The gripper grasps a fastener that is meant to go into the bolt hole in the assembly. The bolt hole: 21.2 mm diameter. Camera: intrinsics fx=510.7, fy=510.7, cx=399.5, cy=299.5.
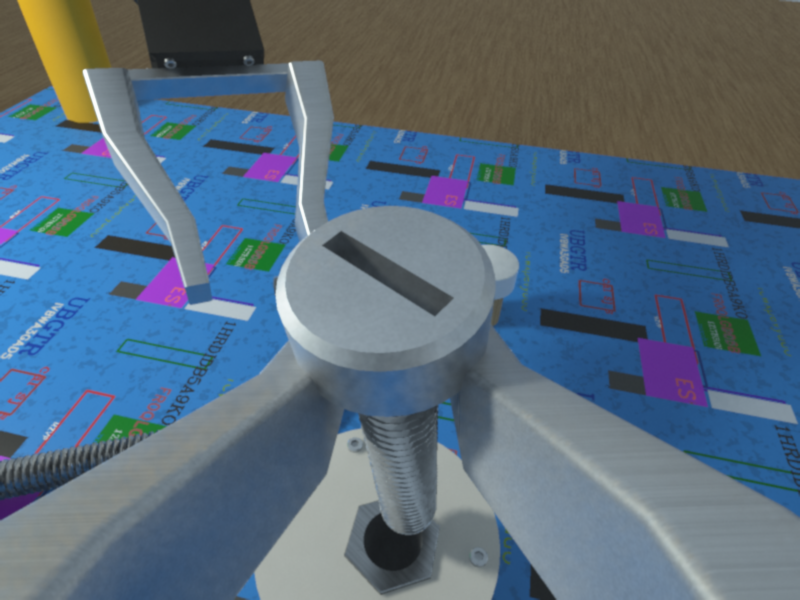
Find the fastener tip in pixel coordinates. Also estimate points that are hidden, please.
(408, 506)
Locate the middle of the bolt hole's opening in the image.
(393, 539)
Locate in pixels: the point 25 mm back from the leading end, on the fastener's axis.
(405, 480)
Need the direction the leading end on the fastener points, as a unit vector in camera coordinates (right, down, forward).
[0.05, 0.64, 0.77]
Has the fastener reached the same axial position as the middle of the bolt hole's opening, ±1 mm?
no
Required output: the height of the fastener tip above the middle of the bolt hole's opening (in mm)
10.8
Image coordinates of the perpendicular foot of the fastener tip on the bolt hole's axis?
(393, 526)
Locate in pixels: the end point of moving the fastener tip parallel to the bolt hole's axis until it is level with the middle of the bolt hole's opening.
(407, 519)
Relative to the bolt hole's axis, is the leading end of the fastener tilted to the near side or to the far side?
far side
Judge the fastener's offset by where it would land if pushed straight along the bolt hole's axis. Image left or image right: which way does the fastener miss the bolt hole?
Image right
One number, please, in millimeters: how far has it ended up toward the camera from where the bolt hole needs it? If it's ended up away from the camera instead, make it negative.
-7.3 mm
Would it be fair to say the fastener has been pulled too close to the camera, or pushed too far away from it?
pushed
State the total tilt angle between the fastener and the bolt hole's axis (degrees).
7
